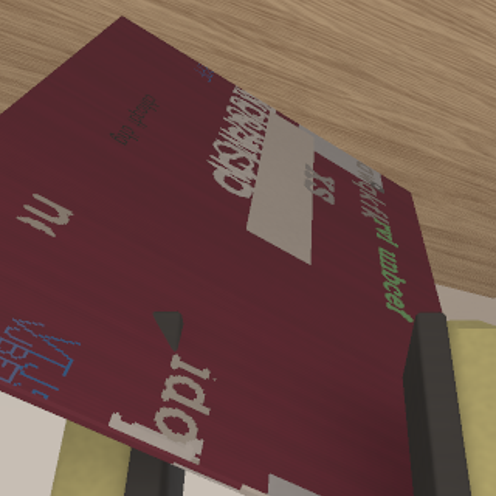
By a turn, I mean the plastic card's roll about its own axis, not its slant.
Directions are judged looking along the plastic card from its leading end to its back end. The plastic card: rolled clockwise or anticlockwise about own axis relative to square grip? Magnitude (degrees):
Anticlockwise, 30°
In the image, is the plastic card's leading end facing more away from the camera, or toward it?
Away
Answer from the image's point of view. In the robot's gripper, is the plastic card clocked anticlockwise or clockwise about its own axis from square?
Clockwise
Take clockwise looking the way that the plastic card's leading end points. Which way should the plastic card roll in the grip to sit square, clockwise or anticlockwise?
Anticlockwise
